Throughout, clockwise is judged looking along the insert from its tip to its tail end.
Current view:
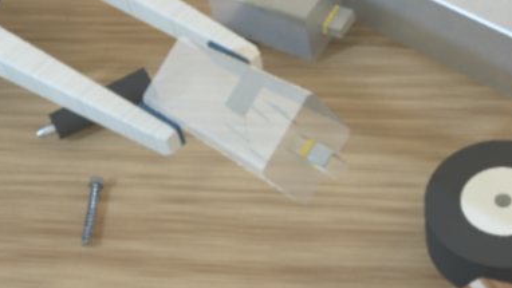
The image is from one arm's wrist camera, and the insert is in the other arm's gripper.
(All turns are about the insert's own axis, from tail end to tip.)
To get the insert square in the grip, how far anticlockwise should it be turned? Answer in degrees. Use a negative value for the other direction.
-24.0

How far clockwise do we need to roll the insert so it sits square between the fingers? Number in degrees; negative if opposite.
+24.0
